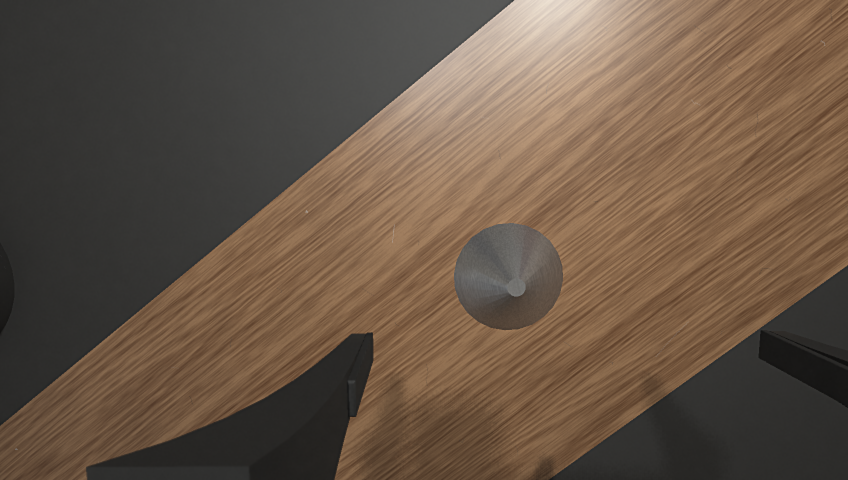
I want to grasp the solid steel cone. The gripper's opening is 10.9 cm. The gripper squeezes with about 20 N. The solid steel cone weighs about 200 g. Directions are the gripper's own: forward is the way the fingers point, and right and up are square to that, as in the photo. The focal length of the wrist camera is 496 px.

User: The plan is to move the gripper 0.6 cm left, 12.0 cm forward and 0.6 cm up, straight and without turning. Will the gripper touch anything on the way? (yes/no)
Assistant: no

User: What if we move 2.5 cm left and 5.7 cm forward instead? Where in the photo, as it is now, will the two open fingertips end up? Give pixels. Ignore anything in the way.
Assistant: [328, 298] and [601, 296]

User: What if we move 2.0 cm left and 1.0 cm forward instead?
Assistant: [311, 335] and [670, 333]

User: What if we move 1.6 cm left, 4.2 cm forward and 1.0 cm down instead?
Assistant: [343, 333] and [637, 332]
